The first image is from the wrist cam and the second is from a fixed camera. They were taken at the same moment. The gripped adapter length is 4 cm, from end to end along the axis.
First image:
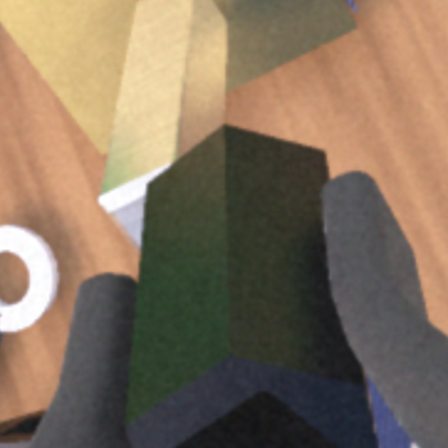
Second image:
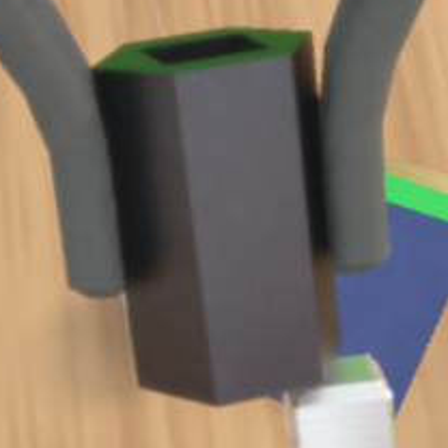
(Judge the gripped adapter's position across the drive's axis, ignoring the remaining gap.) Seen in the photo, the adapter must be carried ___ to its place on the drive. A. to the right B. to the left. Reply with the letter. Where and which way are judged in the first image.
B

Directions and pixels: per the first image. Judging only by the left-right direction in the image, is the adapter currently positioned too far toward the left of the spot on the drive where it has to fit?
No

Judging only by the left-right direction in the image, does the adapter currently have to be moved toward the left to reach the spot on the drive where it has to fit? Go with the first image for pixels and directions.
Yes

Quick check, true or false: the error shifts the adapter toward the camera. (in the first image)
True

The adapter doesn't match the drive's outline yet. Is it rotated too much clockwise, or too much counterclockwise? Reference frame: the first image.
It's rotated too much counterclockwise.

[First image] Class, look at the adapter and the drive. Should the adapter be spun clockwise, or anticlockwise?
clockwise

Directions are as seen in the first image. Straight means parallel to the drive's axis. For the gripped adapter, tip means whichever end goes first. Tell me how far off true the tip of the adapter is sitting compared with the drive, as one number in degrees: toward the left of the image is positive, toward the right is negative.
2°
